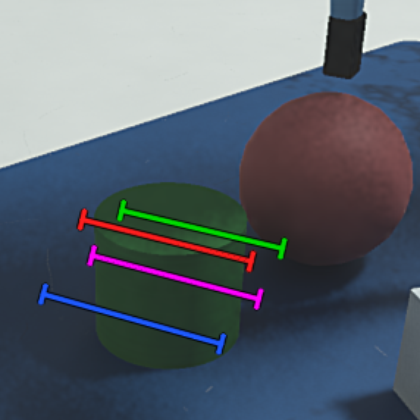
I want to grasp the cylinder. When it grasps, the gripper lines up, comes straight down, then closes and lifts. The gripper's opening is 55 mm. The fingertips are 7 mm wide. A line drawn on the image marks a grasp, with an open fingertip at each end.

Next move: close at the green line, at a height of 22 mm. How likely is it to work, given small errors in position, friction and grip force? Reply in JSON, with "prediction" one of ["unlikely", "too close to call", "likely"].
{"prediction": "unlikely"}
